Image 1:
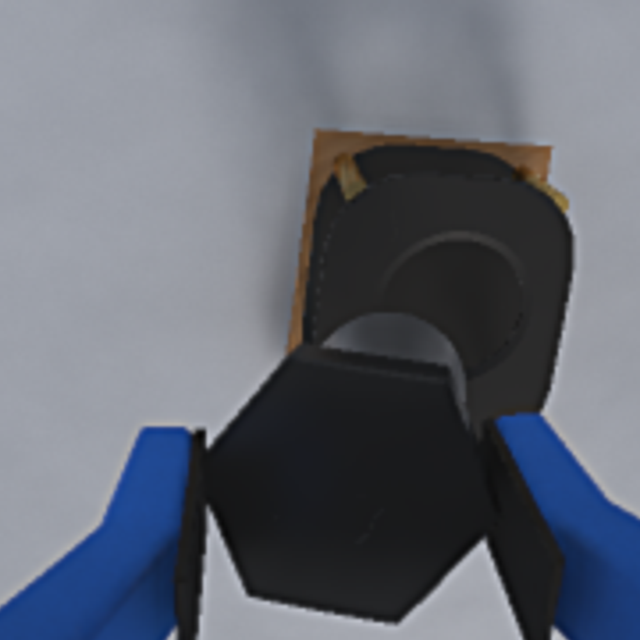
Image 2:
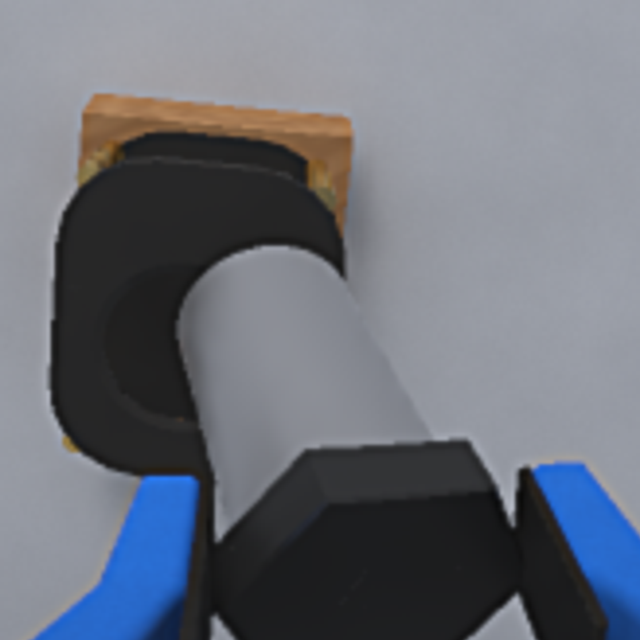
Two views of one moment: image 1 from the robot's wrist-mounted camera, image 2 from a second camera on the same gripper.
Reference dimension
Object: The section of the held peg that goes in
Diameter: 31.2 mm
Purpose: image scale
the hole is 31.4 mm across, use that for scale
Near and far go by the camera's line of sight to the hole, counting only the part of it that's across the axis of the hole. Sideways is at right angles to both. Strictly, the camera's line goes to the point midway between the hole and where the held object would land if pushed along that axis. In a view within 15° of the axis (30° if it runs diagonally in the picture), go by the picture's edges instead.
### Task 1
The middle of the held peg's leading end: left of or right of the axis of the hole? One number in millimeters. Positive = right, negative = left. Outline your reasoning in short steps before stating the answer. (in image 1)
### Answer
Tip at (387, 386), hole at (453, 309)
Gap along the axis ≈ 14.0 mm
Pushed straight in, it lands at (378, 358)
Its miss has a component of 88.1 px left
Scale that way ≈ 4.69 px/mm
Offset = 88.1 / 4.69 = 18.8 mm
So: -18.8

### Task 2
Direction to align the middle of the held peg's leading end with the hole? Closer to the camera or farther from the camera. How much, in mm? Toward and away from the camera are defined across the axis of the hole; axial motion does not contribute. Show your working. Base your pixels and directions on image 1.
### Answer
Image 1: tip at (387, 386), hole at (453, 309)
Image 2: tip at (265, 323), hole at (183, 350)
Let g be the gap along the axis, d the offset away from image 1's camera, and s the offset to the right in image 1
s ≈ -18.8 mm
In image 1 it looks 7.3 mm out along the axis: 0.42 g + 0.9 d + 0.1 s = 7.3
In image 2 it looks -7.8 mm out along the axis: 0.38 g - 0.75 d + 0.54 s = -7.8
Solving: g = 13.7 mm, d = 3.8 mm
So: 3.8 mm closer

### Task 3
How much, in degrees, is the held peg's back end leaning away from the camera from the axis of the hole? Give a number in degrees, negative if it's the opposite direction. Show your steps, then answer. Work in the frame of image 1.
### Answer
Tip at (387, 386)
50 mm back along its center line: (359, 459)
If it were straight, that would be at (428, 523)
The difference has a component of 76.4 px closer to the camera
At about 5.29 px/mm, that's 76.4 / 5.29 = 14.4 mm
Its back end leans asin(14.4 / 50) = 17° that way, so its tip points farther from the camera
So: -17

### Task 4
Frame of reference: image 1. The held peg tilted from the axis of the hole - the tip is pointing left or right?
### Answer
Right
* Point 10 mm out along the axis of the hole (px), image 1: (463, 327)
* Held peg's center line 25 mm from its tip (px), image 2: (300, 406)
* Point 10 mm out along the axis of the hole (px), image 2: (179, 369)
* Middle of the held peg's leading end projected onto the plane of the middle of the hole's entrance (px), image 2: (265, 298)
